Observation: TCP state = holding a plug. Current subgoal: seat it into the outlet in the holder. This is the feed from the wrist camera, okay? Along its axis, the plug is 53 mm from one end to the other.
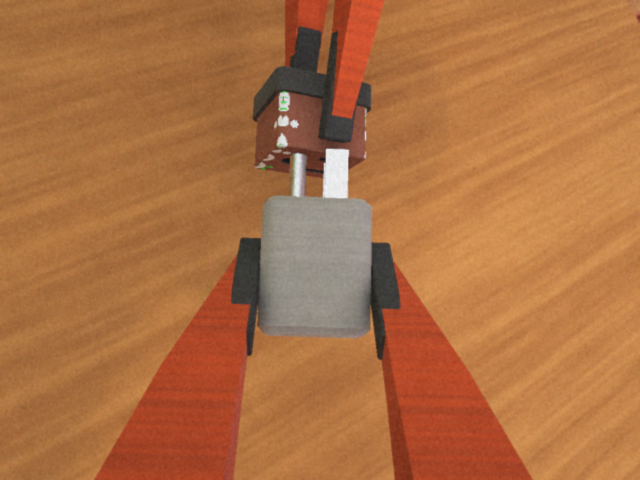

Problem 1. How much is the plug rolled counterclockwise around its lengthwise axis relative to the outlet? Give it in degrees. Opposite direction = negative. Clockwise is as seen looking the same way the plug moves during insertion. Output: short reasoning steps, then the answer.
Across its tip, its midline runs from (290, 154) to (346, 156)
Matched to the outlet, that would run from (292, 151) to (343, 159)
So it's rolled about 20° counterclockwise
So: 20
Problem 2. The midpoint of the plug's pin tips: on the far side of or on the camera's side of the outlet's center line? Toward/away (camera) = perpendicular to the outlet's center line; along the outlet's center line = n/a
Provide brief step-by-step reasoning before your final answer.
Tip at (318, 155), outlet at (308, 163)
Gap along the axis ≈ 1.7 mm
Pushed straight in, it lands at (318, 149)
Its miss has a component of 14.3 px towards the camera
Scale that way ≈ 1.02 px/mm
Offset = 14.3 / 1.02 = 14.0 mm
So: camera's side
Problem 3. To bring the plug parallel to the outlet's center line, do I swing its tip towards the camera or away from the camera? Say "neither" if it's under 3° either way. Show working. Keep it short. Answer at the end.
If it were straight, the plug would be seen about 72° from end-on
It's seen about 71° from end-on
Its back end leans 72 - 71 = 1° towards the camera, so its tip points away from the camera
So: neither
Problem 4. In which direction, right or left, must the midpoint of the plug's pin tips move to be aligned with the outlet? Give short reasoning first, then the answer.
Tip at (318, 155), outlet at (308, 163)
Gap along the axis ≈ 1.7 mm
Pushed straight in, it lands at (318, 149)
Its miss has a component of 9.7 px right
Scale that way ≈ 3.26 px/mm
Offset = 9.7 / 3.26 = 3.0 mm
So: left
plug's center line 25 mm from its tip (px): (315, 238)
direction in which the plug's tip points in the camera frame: [0.03, -0.98, 0.19]
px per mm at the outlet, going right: 3.1
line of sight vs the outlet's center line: 73°
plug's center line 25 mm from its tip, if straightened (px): (315, 238)
